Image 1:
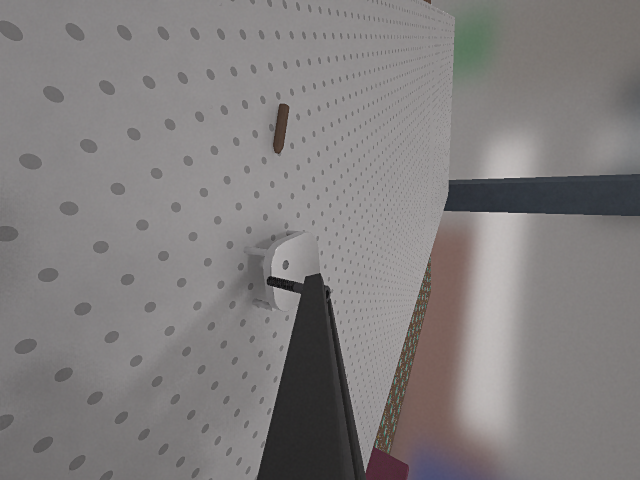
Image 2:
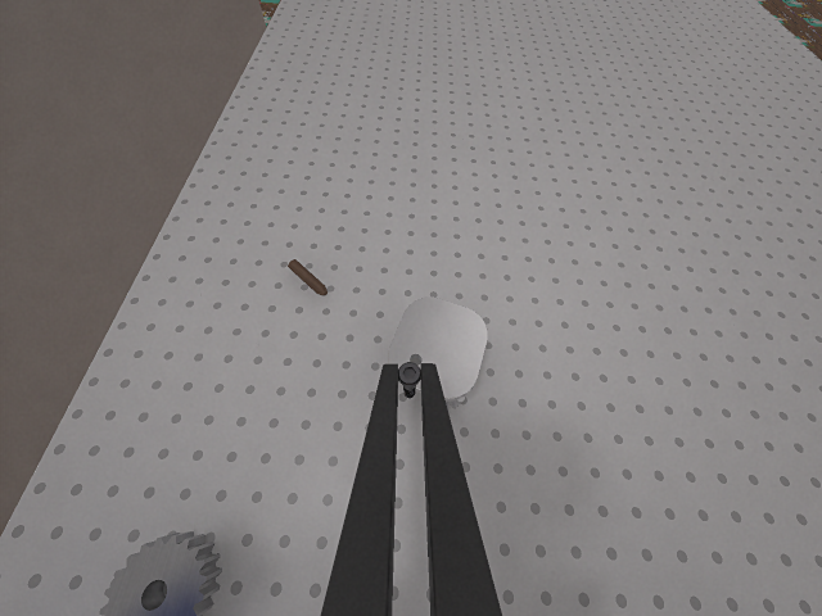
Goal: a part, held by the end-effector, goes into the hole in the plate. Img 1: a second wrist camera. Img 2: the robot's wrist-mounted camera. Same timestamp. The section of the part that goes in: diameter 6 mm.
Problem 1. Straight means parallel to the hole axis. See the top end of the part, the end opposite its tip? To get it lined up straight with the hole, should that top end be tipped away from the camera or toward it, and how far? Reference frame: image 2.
Away from the camera, 3 degrees.
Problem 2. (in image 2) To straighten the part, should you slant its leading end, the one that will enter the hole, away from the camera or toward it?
toward
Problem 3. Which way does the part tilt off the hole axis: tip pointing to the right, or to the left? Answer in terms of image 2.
Right
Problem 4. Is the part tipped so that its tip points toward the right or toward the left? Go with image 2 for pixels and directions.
Its tip points toward the right.
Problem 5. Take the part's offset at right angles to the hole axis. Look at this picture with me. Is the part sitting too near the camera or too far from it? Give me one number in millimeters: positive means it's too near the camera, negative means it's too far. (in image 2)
+19 mm
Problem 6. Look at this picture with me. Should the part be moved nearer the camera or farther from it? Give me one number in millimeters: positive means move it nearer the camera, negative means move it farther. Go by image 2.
-19 mm
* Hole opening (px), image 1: (285, 264)
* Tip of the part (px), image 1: (269, 280)
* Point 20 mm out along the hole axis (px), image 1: (310, 269)
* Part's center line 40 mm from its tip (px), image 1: (323, 294)
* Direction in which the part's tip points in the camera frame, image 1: [-0.81, -0.08, 0.58]
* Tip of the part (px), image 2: (409, 392)
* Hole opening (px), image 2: (415, 359)
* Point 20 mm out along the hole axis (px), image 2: (418, 346)
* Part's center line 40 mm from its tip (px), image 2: (409, 374)
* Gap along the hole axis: 2 mm
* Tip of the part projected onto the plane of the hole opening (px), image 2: (409, 393)
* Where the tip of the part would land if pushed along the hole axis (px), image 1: (267, 280)
